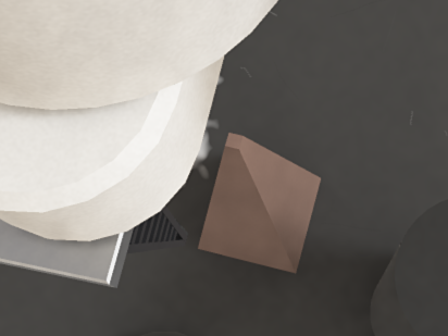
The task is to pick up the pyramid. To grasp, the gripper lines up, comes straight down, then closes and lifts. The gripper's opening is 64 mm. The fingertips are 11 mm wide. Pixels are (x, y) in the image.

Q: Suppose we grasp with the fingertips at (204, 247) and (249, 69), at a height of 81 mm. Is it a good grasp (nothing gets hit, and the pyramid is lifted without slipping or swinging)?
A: Yes
